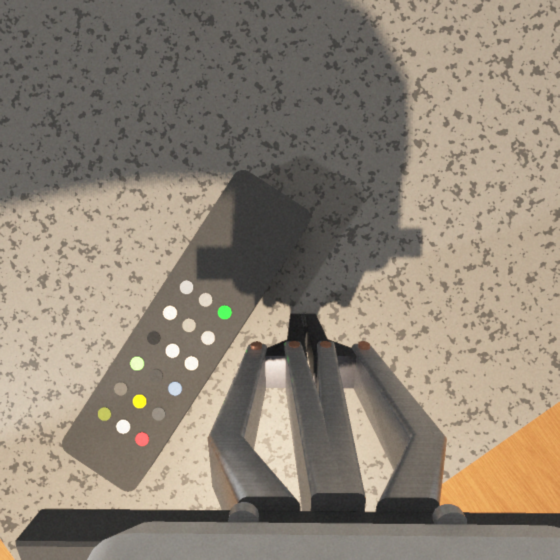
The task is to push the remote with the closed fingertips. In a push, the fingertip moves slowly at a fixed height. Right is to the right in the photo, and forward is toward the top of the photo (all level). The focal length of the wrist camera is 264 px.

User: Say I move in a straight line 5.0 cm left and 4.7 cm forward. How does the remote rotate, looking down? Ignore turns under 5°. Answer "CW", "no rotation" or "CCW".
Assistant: CCW

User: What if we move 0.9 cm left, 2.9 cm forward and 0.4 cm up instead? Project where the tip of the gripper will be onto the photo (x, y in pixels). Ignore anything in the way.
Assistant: [286, 273]

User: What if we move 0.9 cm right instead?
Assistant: [319, 325]
